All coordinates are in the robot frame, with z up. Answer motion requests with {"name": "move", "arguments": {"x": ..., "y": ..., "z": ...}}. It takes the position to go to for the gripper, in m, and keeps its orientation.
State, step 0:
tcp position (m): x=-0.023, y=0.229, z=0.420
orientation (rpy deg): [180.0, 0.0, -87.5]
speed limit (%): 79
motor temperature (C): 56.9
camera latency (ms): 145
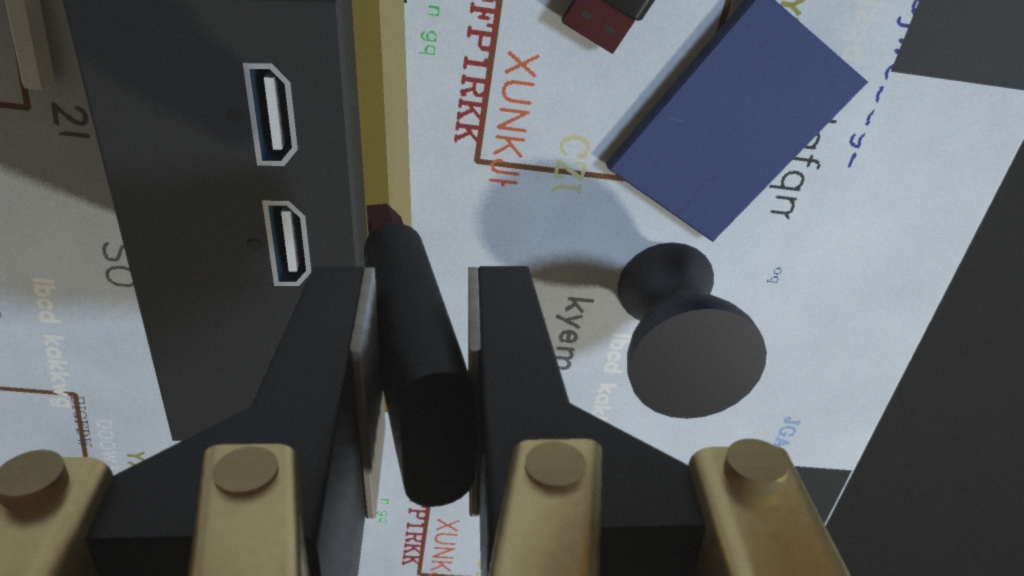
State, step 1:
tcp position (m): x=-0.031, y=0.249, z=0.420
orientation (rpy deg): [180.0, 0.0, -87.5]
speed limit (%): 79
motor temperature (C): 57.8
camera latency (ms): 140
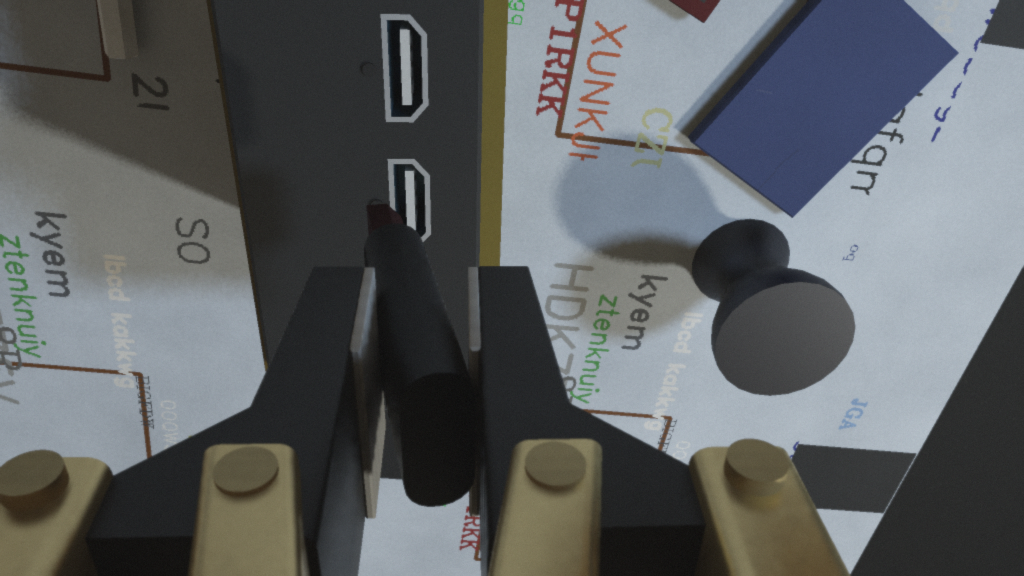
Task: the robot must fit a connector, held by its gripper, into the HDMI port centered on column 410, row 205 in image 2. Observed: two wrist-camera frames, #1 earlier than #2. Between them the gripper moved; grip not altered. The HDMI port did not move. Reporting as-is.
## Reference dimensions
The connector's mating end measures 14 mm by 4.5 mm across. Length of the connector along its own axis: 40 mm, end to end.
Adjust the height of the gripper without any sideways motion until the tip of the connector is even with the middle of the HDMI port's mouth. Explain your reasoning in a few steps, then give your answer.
Now at x=-0.031, y=0.249, z=0.420
Move by x=0.000, y=0.000, z=-0.020
x: -0.031 + 0.000 = -0.031
y: 0.249 + 0.000 = 0.249
z: 0.420 - 0.020 = 0.400
Answer: {"name": "move", "arguments": {"x": -0.031, "y": 0.249, "z": 0.400}}

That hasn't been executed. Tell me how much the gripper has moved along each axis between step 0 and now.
x=-0.008, y=0.020, z=0.000
